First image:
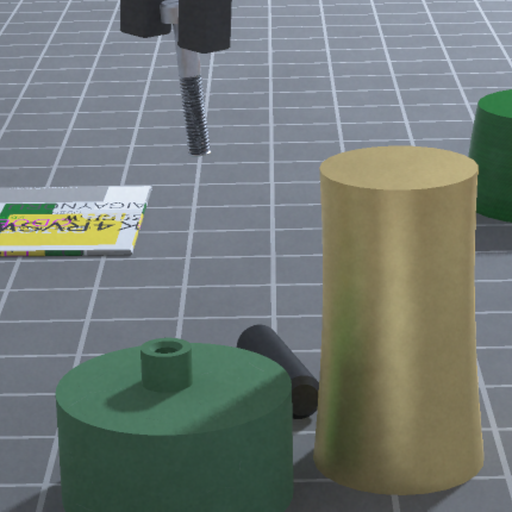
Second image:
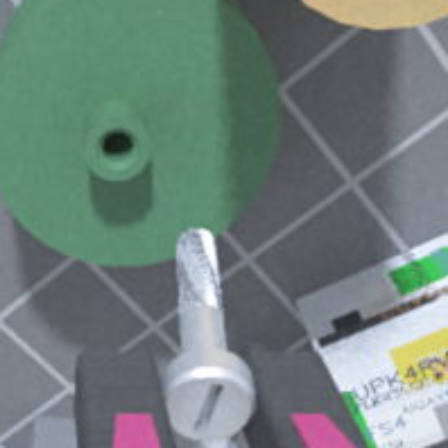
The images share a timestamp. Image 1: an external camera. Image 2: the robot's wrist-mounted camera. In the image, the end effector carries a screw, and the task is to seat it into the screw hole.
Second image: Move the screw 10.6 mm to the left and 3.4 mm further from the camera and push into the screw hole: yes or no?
No. Swing the screw's tail end 4° to the right, pivoting on its tip. Then make that move, and slide it straight in.
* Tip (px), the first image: (199, 153)
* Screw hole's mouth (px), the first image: (165, 347)
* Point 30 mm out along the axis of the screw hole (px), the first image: (161, 241)
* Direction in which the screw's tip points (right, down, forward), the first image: [0.11, 0.95, 0.29]
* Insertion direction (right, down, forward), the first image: [0.03, 0.95, 0.31]
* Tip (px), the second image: (195, 244)
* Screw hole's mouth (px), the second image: (117, 149)
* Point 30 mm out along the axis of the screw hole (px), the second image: (124, 211)
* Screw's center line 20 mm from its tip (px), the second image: (201, 316)
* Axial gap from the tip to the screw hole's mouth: 54.5 mm
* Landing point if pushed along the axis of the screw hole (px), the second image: (166, 122)
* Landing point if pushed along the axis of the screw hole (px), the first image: (206, 349)

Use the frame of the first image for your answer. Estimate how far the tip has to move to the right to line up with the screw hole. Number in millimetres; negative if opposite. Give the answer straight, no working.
-10.7

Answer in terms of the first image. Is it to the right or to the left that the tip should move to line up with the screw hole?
Left
